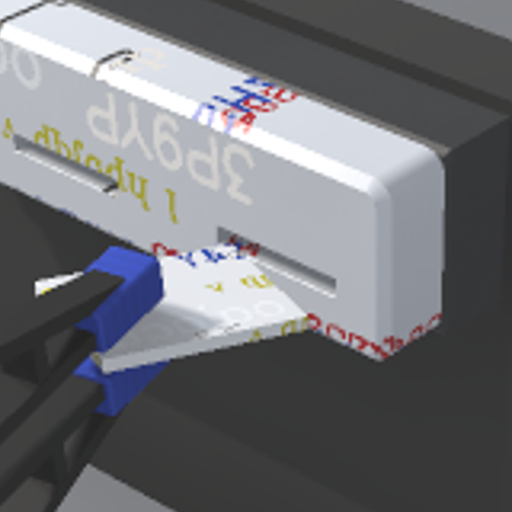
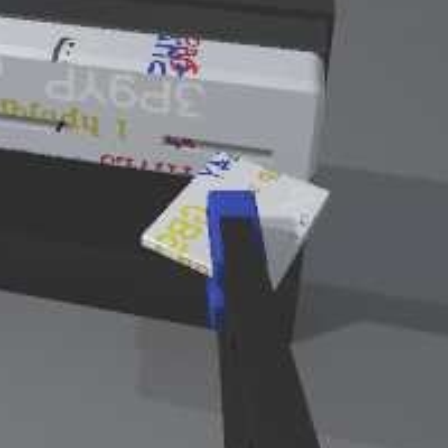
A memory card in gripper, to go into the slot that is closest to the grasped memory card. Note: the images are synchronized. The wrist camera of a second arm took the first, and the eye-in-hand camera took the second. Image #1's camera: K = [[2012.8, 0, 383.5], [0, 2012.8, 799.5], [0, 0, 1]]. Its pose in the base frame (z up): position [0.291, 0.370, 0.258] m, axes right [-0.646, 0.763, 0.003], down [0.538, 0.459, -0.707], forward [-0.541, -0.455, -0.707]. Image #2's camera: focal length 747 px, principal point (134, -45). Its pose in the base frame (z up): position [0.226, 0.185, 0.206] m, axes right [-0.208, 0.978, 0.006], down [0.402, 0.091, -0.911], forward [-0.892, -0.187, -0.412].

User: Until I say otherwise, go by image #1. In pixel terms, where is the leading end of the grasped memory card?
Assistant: (270, 285)

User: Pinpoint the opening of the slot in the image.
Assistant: (274, 261)

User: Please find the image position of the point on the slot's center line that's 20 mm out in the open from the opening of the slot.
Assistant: (185, 313)

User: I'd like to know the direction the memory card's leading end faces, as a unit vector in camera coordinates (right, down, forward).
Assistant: [0.86, -0.29, 0.41]

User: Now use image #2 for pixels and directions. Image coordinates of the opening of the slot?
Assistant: (217, 148)

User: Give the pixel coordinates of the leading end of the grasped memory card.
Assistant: (272, 174)

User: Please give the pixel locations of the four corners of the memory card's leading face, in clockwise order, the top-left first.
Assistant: (220, 150), (330, 190), (329, 199), (219, 158)

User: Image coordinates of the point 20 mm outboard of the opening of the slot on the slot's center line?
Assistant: (206, 210)

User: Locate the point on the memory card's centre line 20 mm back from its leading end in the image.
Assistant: (231, 228)

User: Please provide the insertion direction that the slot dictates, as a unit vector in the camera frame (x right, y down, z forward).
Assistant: [0.21, -0.40, 0.89]

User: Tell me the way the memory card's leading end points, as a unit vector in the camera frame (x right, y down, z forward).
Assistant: [0.53, -0.27, 0.81]

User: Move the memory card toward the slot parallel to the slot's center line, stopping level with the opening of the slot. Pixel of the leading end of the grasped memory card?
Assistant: (275, 130)

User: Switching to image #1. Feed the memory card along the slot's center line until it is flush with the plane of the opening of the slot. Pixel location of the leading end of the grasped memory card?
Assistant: (334, 247)

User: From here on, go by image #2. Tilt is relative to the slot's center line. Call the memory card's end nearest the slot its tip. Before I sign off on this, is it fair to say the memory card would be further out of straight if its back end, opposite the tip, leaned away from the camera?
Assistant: No

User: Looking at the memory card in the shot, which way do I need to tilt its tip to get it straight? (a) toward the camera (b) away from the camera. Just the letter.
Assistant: a

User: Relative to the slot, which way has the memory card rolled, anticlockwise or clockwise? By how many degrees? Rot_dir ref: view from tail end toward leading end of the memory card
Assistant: 0°

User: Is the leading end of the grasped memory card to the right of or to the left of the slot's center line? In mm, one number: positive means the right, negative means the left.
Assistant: 12.4

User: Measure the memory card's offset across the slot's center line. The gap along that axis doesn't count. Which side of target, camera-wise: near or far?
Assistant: Near.

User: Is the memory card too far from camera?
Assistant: No

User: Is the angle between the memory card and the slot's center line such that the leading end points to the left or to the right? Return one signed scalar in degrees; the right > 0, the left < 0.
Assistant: 20

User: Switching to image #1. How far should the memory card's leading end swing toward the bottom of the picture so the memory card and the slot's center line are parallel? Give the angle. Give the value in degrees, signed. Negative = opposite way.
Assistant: -17

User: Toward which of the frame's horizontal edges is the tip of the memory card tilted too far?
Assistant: Toward the bottom edge
